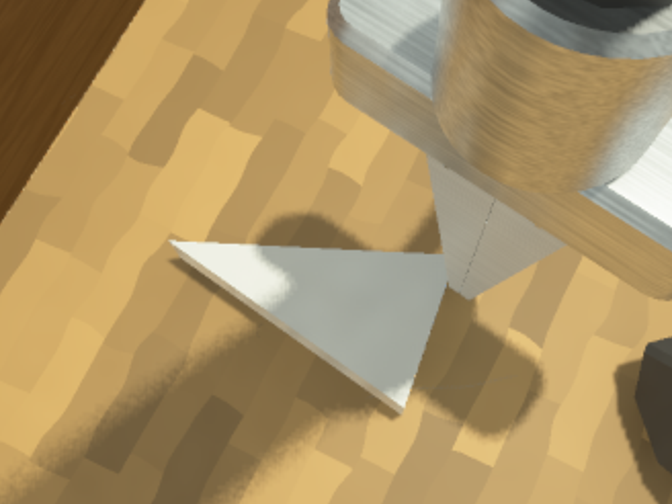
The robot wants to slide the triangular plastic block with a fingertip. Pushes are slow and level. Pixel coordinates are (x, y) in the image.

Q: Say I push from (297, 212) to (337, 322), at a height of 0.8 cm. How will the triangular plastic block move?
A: It slides, and turns counterclockwise by about 20° (seen from above).

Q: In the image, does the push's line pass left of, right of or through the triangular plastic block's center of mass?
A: Left of it

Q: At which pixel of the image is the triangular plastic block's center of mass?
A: (342, 306)

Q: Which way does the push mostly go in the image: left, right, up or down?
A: down
